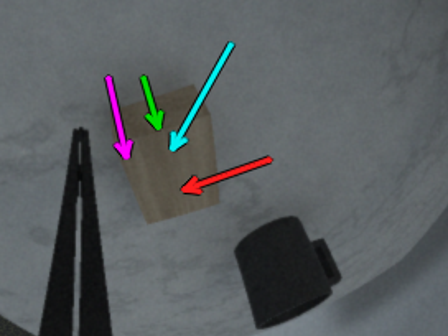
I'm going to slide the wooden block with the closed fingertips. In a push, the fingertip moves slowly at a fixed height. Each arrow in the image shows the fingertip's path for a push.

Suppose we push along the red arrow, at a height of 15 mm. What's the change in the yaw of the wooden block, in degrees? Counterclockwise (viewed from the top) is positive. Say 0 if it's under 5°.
-24
